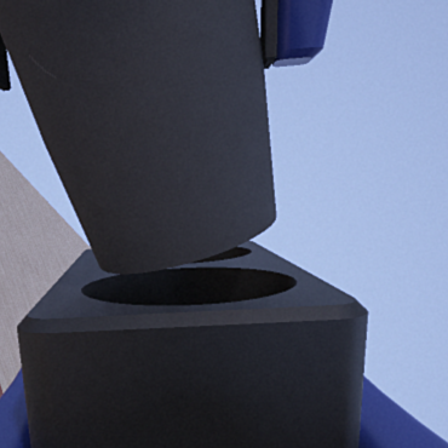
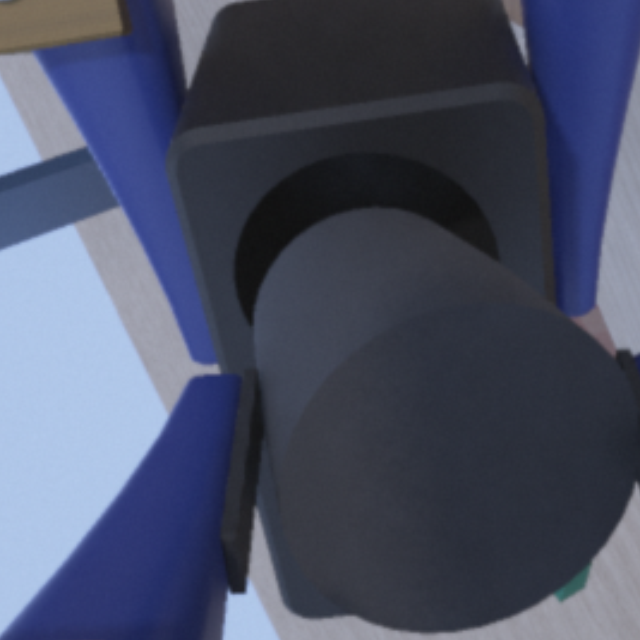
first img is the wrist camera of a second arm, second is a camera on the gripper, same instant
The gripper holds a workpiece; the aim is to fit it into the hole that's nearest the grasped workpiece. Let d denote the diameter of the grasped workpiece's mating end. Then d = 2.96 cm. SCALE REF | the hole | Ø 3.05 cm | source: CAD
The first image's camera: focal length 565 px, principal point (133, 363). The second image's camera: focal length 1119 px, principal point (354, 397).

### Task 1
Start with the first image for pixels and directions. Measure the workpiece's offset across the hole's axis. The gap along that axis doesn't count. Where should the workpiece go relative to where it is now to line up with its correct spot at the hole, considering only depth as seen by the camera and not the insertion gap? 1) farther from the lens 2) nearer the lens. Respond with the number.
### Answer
2

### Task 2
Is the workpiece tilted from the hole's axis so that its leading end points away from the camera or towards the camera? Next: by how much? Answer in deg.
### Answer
8° away

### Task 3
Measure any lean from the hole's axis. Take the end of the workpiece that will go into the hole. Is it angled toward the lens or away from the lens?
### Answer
Away from the lens

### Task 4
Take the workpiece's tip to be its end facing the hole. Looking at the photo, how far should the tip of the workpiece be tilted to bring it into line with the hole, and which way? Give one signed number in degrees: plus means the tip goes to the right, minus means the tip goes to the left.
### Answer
-13°

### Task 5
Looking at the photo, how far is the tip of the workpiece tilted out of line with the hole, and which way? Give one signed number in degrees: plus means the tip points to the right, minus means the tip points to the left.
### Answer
13°
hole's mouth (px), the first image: (186, 283)
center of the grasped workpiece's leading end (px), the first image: (185, 238)
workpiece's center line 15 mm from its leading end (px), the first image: (157, 131)
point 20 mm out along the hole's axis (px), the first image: (183, 133)
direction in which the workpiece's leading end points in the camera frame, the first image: [0.29, 0.87, 0.40]
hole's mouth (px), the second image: (366, 277)
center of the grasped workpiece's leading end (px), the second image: (369, 321)
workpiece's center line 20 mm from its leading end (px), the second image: (416, 398)
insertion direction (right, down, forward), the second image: [0.00, -0.58, 0.82]
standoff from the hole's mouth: 6 mm
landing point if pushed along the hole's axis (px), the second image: (369, 294)
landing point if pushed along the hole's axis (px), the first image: (186, 280)
